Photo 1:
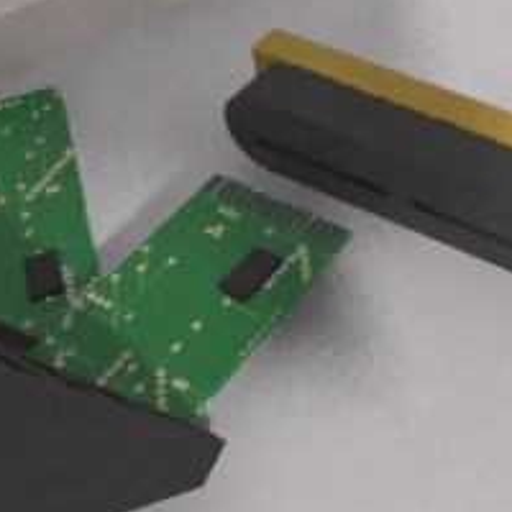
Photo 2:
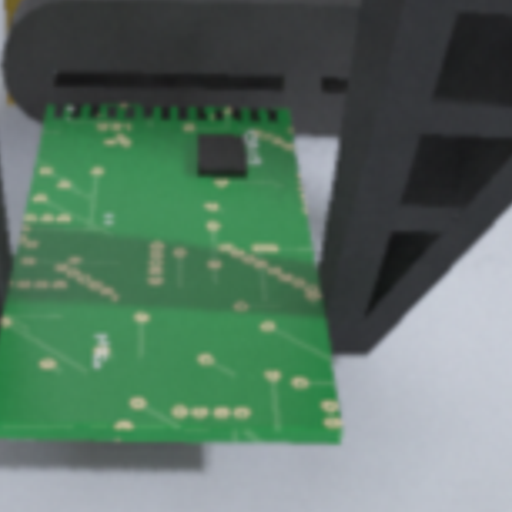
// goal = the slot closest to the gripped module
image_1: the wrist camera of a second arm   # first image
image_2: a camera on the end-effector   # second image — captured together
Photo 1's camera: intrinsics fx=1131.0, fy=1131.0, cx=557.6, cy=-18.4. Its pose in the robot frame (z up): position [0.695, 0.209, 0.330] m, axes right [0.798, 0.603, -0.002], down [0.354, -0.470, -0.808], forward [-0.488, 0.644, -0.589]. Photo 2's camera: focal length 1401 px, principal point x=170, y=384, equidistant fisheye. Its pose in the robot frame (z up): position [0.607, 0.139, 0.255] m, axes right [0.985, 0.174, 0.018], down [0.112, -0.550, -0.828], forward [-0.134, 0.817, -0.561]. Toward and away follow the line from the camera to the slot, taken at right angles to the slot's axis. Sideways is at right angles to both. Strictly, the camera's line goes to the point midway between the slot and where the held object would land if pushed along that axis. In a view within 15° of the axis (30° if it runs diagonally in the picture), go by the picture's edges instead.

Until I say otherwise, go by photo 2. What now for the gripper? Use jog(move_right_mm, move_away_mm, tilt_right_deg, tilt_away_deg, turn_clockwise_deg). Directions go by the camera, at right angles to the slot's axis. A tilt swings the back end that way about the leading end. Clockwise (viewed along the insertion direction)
jog(0.0, 0.0, 0, 0, 0)
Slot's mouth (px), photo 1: x=319, y=165
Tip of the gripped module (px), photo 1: x=282, y=203
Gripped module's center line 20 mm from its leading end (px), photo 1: x=198, y=291
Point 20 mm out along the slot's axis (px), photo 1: x=241, y=247
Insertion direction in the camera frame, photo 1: [0.46, -0.52, 0.72]
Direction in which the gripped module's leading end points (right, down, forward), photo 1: [0.46, -0.52, 0.72]
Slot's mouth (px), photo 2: x=168, y=81
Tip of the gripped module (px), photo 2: x=168, y=112
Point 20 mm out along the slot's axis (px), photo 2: x=167, y=149
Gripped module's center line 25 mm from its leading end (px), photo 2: x=166, y=211
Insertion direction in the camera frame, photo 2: [0.01, -0.56, 0.83]
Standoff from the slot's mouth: 0.0097 m
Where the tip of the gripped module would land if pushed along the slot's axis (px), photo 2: x=168, y=81
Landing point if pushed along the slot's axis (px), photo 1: x=319, y=165
